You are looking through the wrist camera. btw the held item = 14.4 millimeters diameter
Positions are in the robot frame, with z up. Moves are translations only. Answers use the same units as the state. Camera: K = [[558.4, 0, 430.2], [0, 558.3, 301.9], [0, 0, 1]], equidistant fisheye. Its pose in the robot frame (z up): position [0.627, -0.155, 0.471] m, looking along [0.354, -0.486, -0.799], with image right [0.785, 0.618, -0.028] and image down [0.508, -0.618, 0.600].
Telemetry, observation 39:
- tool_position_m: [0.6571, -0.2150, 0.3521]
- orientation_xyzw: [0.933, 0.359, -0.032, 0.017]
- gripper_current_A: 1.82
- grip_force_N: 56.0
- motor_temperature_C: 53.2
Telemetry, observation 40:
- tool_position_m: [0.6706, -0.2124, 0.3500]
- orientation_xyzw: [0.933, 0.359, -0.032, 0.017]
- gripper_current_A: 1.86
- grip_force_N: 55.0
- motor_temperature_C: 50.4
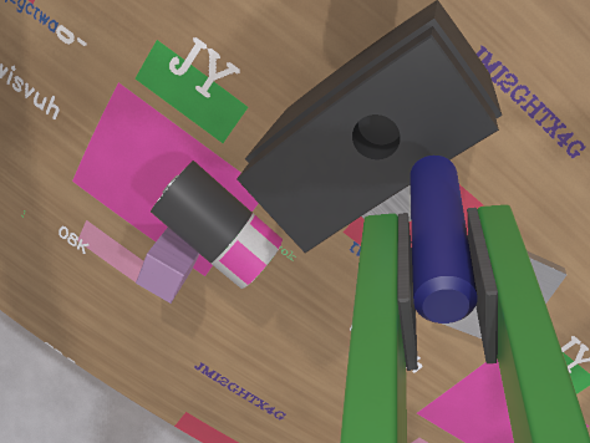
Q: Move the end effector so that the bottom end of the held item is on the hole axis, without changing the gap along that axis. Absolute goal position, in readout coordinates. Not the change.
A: [0.6508, -0.2166, 0.3500]
